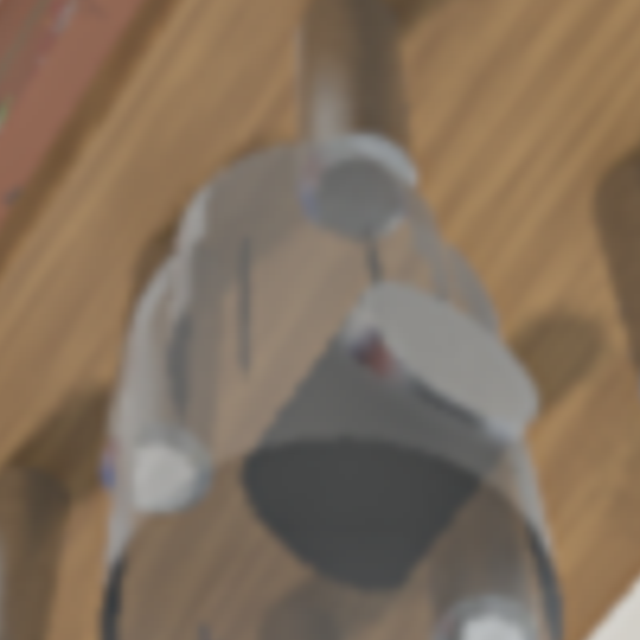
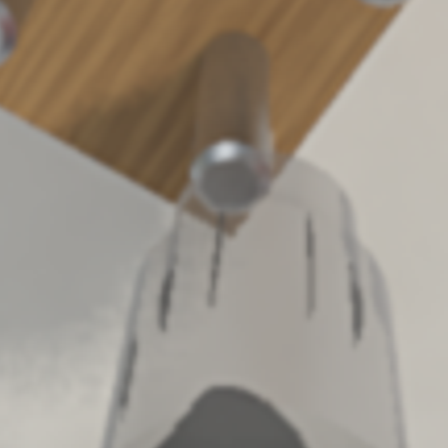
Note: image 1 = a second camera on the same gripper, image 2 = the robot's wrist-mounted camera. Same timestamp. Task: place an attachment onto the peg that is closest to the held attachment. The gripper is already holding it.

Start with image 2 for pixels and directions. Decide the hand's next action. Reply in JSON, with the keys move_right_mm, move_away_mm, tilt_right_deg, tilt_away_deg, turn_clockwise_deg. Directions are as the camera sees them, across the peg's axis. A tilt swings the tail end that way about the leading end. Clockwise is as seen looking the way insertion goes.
{"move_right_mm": -3.6, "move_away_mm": 0.3, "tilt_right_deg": 2, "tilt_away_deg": -1, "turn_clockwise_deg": 0}
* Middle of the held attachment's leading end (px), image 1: [309, 262]
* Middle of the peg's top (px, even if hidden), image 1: [358, 196]
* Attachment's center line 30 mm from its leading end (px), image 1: [324, 512]
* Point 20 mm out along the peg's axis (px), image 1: [365, 333]
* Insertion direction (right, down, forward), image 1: [-0.02, -0.44, 0.90]
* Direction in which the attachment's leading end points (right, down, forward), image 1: [-0.05, -0.44, 0.90]
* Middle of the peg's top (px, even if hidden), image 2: [230, 184]
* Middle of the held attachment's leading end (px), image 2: [264, 231]
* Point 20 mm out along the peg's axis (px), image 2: [226, 290]
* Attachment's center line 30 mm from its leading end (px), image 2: [255, 434]
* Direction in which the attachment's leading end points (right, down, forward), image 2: [0.04, -0.37, 0.93]
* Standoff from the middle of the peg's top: 9.8 mm
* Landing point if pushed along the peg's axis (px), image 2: [264, 183]
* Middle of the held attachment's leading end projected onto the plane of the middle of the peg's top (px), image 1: [308, 199]
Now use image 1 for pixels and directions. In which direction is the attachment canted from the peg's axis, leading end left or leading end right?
Left
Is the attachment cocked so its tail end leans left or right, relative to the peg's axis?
Right
